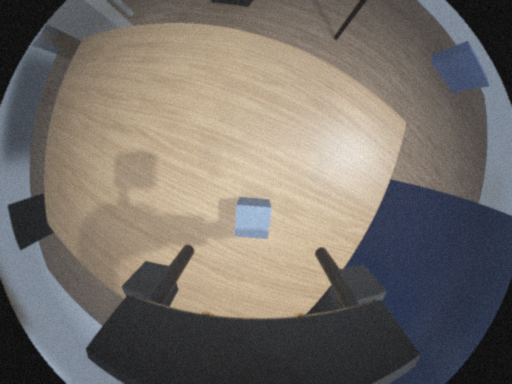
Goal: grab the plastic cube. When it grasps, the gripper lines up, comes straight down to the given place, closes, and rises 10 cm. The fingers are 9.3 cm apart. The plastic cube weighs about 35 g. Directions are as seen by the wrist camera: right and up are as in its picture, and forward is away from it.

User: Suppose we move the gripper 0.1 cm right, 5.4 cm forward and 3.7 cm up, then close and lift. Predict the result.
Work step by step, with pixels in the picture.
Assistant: Open fingertips: [212, 199] and [300, 200]
Their height above the table: 1.9 cm
Way in: clear.
The fingers overlap it by 1.5 cm from their tips.
They only catch its edge, so the first finger pushes it aside.
Answer: A finger catches its edge, and pushes it aside.
